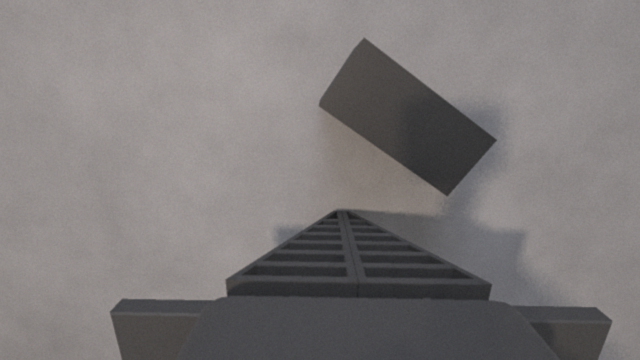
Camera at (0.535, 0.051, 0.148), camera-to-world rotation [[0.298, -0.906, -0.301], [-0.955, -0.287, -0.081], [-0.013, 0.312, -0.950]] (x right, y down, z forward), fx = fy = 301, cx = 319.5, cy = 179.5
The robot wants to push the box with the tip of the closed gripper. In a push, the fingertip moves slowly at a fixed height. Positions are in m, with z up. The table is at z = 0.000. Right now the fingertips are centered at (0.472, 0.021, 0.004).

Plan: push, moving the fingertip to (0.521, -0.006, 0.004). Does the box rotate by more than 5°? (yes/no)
yes
